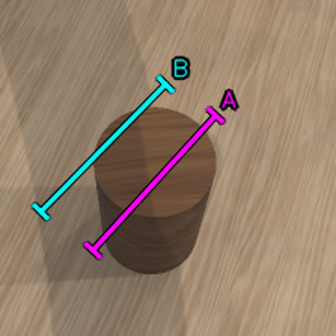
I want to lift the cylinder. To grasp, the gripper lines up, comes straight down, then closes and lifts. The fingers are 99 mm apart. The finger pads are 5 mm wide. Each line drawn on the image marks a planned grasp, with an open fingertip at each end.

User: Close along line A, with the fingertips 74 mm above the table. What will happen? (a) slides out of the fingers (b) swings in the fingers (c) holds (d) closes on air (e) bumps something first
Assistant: c
